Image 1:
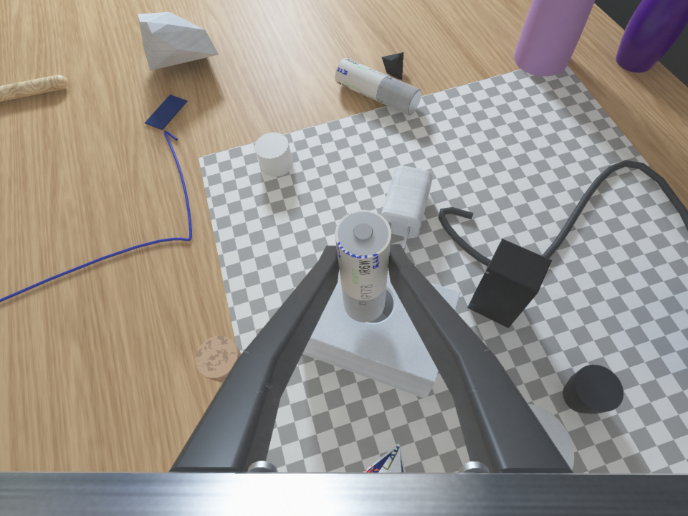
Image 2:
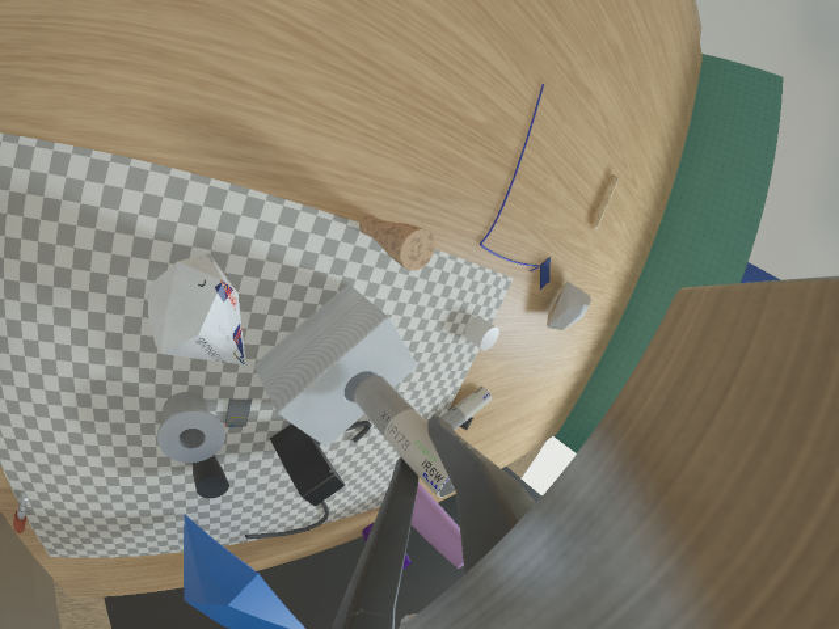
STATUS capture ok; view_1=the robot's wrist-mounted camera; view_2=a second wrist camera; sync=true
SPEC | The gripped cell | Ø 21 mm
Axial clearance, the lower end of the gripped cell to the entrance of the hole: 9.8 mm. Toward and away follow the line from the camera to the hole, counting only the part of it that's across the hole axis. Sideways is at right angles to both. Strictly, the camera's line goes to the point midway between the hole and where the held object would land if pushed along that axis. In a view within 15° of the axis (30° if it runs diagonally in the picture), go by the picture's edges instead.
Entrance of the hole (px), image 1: [372, 302]
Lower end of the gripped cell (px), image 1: [364, 303]
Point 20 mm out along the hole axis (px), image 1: [372, 287]
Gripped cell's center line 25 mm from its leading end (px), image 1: [363, 282]
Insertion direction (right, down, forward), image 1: [0.06, 0.46, 0.89]
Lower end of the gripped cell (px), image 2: [370, 390]
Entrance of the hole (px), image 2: [361, 388]
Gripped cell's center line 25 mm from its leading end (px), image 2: [396, 419]
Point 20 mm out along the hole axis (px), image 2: [380, 409]
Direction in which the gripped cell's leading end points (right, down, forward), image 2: [-0.62, -0.45, 0.64]
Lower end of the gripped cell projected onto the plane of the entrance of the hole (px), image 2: [361, 380]
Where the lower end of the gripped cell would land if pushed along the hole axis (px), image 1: [364, 310]
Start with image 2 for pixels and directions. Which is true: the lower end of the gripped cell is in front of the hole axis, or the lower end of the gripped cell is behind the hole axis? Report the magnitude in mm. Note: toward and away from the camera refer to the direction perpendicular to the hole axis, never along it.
5.5 mm in front
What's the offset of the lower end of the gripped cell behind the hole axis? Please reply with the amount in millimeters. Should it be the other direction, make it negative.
-5.5
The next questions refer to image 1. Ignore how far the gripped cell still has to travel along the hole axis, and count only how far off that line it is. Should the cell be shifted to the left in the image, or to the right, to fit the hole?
It should be shifted to the right.
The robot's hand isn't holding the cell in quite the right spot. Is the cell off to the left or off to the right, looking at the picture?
It's off to the left.
